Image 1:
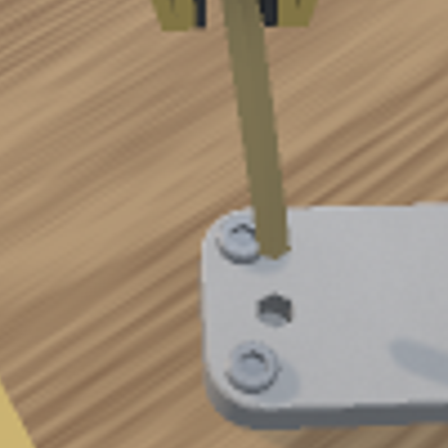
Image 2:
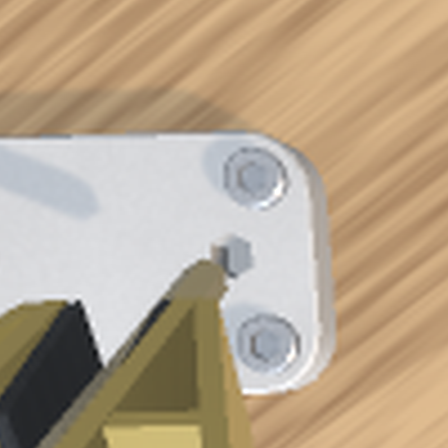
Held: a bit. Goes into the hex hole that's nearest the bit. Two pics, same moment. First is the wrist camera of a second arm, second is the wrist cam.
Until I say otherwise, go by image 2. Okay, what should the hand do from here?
Swing the bit's rear end 14° toward the top of the picture and 13° to the far side, pivoting on its leading end. Shift the bit 2.9 mm toward the top of the picture and 1.7 mm to the far side. Then slide it straight in.
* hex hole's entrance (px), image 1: (275, 310)
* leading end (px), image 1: (274, 247)
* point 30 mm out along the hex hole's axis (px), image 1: (305, 190)
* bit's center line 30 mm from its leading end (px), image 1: (248, 57)
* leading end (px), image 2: (206, 278)
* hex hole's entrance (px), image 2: (231, 255)
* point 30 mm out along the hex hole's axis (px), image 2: (113, 234)
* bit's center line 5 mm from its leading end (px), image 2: (198, 289)
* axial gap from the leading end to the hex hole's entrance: 11.1 mm
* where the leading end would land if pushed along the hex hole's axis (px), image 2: (244, 283)
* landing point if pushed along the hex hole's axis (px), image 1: (264, 289)

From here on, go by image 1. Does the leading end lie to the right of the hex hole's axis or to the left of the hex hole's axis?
left
